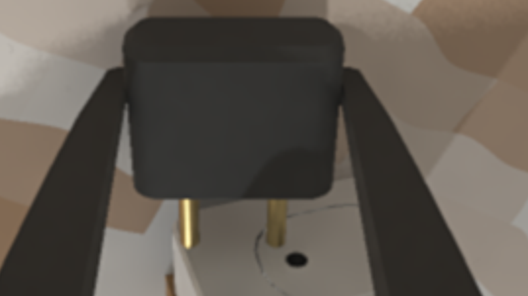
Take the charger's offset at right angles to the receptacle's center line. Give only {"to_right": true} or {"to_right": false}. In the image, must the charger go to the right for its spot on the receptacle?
{"to_right": true}
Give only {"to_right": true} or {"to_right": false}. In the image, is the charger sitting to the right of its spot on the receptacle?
{"to_right": false}
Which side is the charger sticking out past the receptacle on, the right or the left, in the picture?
left
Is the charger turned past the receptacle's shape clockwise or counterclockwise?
clockwise
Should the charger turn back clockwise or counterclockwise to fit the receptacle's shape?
counterclockwise
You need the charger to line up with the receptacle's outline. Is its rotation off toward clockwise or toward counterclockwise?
It's off toward clockwise.
